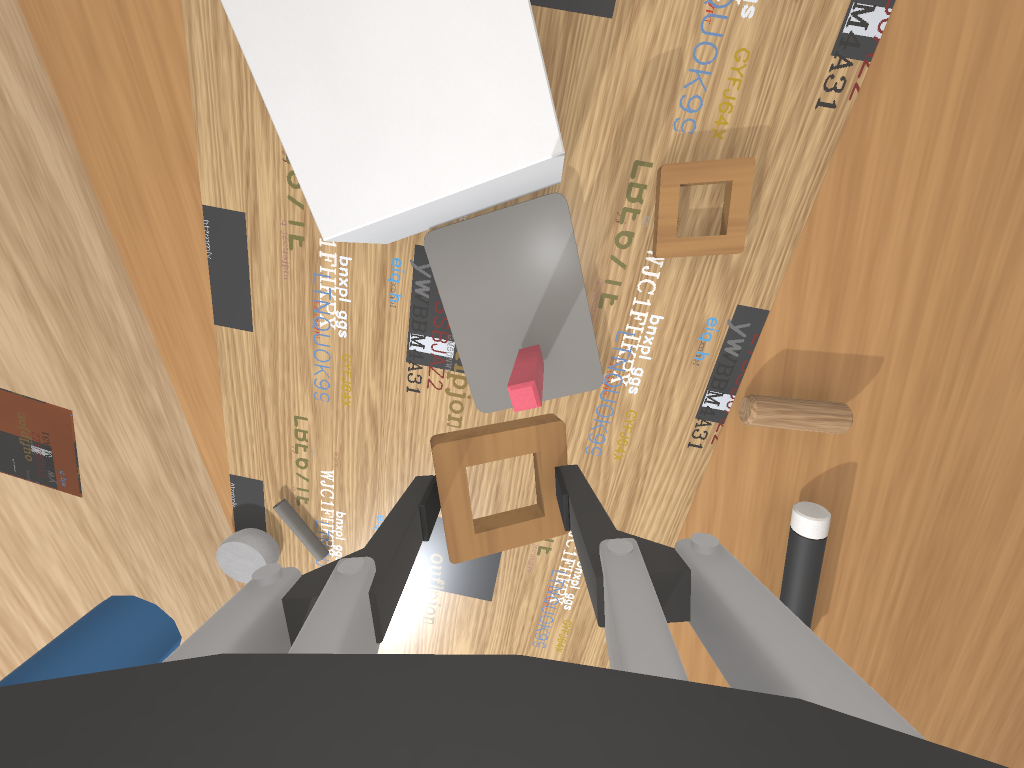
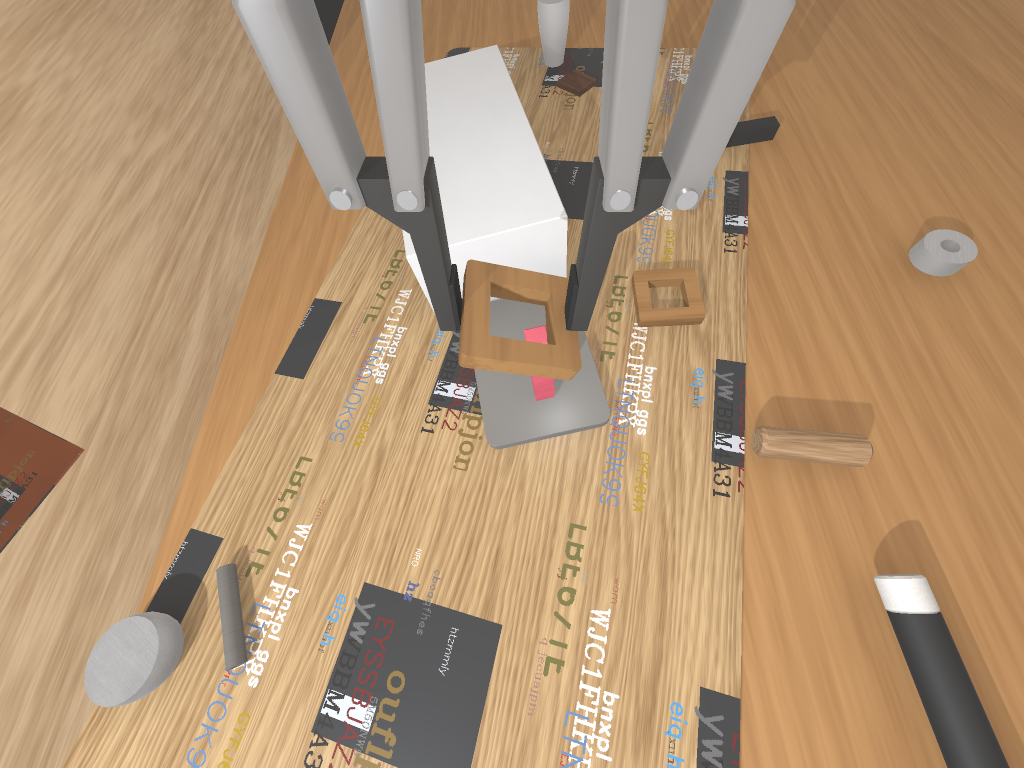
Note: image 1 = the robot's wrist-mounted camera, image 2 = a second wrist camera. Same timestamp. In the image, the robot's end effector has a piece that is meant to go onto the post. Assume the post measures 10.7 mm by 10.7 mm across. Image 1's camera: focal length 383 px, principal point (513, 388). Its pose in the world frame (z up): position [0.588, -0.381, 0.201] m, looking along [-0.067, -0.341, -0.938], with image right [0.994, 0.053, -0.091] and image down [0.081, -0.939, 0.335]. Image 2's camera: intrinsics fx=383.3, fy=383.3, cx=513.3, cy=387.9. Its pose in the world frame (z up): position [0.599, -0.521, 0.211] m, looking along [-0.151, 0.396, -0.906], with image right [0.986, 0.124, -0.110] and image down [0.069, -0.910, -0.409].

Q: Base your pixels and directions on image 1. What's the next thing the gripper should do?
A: Tilt the piece's back end 20° left and 9° farther from the camera, pivoting on its leading end. Twist it 11° counterclockwise, as seen from its back end. Move the piece 16.4 mm closer to the camera. Then guide it straight on.
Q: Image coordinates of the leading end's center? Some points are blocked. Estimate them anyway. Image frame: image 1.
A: (501, 481)
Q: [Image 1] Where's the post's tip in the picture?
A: (524, 398)
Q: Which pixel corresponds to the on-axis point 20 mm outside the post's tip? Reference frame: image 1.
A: (520, 420)
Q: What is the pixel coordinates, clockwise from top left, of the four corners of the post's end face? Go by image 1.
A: (511, 390), (531, 386), (536, 405), (516, 409)
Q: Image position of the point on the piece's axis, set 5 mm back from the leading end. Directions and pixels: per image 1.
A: (505, 489)
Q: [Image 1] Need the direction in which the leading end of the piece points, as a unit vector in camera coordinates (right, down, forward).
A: [-0.28, -0.25, 0.93]
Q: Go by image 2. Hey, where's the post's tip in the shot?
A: (537, 335)
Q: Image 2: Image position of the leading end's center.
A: (516, 325)
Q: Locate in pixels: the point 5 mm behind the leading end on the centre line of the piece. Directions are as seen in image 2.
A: (520, 317)
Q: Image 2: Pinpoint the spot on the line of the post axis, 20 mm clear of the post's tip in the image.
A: (535, 307)
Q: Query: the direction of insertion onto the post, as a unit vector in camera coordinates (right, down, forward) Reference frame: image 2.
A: [0.11, 0.41, 0.91]
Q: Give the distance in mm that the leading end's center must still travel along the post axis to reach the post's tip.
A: 31.4 mm
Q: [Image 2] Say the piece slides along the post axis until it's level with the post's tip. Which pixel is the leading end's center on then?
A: (524, 367)
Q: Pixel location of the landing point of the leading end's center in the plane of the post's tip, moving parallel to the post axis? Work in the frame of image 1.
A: (511, 435)
